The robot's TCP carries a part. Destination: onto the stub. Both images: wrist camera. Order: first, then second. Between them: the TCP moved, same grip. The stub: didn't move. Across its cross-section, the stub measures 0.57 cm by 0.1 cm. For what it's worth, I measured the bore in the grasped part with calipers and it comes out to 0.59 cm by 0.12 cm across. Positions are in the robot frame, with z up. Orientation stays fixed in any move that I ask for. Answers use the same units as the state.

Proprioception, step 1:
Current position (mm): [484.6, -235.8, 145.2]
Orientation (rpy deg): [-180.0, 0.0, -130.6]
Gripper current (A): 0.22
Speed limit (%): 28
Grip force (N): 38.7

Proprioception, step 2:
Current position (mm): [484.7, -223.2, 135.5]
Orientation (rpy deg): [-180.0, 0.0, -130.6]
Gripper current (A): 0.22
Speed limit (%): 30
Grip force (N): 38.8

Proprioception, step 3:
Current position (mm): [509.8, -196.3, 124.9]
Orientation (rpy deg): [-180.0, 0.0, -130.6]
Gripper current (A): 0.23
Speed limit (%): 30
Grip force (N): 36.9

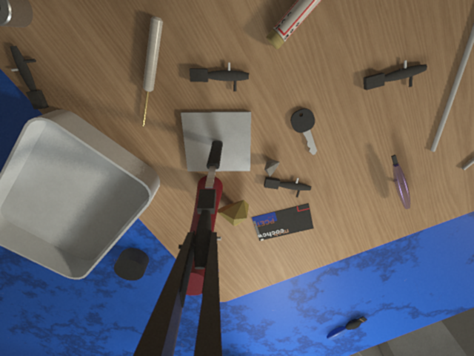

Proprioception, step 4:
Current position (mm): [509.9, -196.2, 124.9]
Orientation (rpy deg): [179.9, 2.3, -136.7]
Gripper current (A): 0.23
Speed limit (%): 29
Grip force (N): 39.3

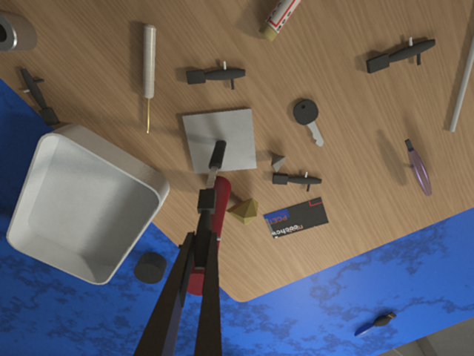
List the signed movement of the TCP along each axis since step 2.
[25.2, 27.0, -10.6]
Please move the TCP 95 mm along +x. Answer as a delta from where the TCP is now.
[95.0, 0.0, 0.0]
